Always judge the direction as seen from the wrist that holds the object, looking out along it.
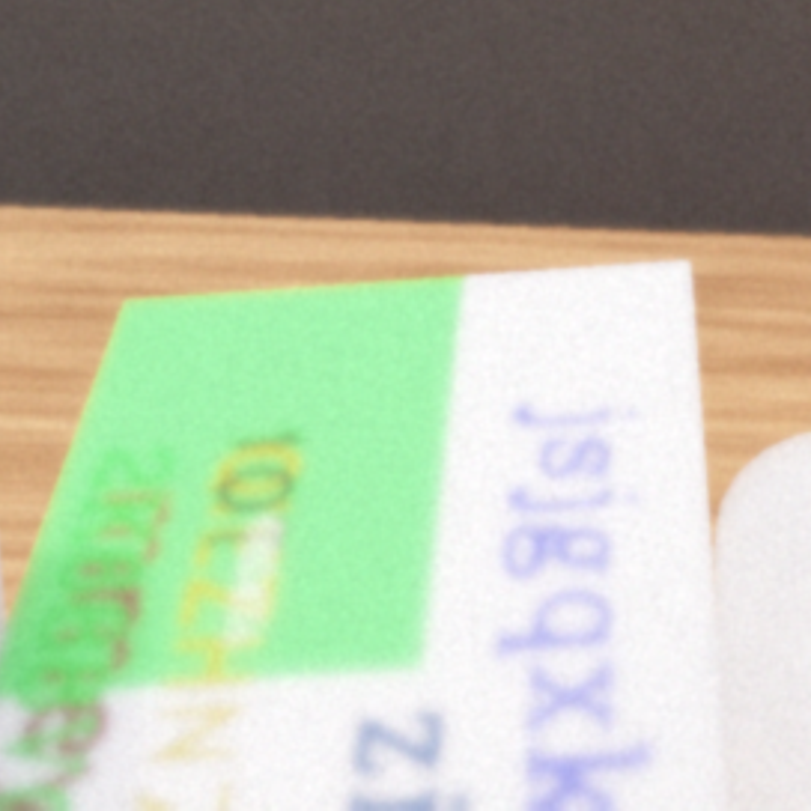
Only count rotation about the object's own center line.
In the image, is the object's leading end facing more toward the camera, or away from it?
Away

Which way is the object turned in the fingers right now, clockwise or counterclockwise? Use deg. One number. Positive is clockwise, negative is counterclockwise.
-4.5

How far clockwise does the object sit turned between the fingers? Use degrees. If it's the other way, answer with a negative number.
-4.5
